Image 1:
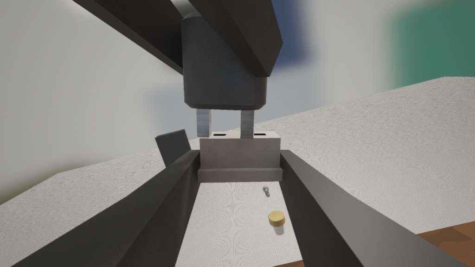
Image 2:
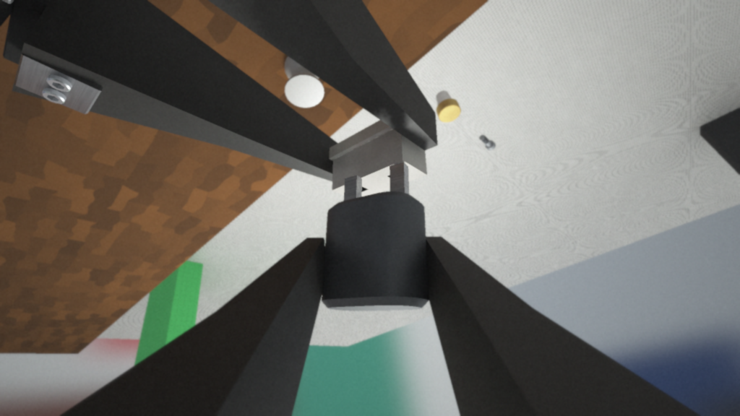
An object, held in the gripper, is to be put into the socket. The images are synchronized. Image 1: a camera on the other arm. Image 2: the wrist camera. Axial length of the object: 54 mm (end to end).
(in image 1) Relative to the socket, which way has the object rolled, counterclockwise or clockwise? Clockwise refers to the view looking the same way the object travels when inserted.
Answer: Clockwise

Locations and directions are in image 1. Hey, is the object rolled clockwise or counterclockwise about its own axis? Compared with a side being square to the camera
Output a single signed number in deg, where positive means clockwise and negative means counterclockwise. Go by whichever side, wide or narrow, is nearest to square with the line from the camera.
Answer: +12

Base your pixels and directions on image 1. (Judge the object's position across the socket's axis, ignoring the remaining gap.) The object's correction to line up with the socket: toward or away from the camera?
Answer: Away

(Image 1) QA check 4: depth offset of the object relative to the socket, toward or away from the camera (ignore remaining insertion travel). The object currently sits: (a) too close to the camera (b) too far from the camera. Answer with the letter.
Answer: a

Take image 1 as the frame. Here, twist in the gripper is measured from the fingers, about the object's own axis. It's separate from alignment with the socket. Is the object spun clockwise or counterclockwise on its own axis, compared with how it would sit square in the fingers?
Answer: Counterclockwise

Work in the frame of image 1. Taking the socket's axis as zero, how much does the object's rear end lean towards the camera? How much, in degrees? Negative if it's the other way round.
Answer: +1
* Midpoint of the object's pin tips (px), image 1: (225, 137)
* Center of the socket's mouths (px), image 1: (239, 134)
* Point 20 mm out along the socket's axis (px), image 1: (239, 97)
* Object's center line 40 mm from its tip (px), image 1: (225, 53)
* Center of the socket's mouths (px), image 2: (377, 183)
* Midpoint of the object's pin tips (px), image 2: (375, 171)
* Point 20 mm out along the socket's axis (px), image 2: (378, 225)
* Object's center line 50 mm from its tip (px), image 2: (373, 295)
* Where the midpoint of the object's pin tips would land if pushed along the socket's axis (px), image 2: (375, 170)
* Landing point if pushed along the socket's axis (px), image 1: (225, 139)
